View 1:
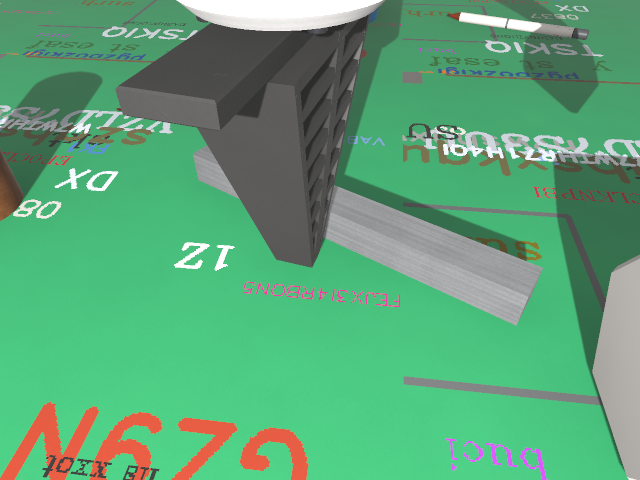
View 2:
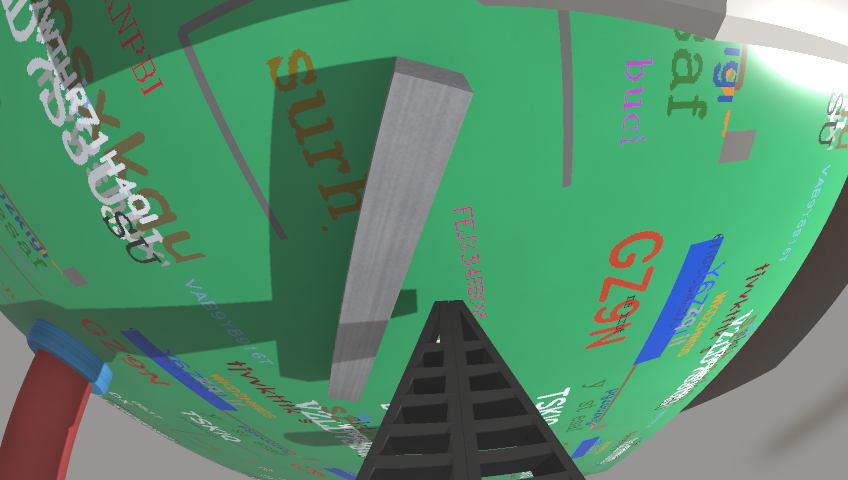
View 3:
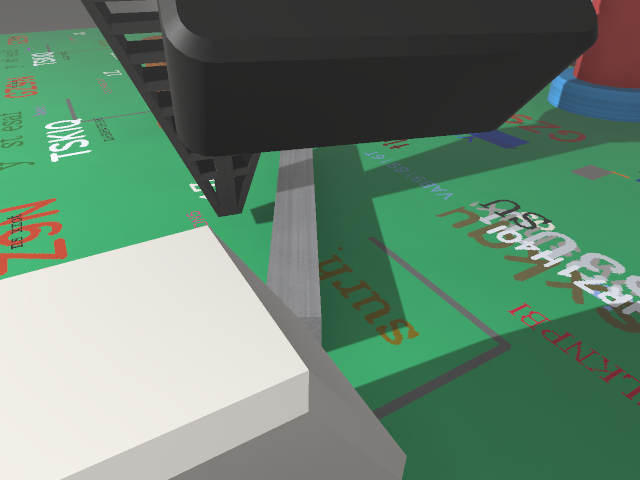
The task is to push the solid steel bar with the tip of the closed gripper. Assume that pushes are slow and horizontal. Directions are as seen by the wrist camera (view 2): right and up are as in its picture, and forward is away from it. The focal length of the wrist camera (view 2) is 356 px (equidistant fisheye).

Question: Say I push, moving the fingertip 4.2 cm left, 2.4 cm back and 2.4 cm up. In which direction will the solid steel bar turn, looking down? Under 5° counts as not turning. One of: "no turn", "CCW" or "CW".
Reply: CCW

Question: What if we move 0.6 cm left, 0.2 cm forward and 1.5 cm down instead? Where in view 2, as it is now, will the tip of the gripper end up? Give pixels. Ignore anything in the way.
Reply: [430, 348]
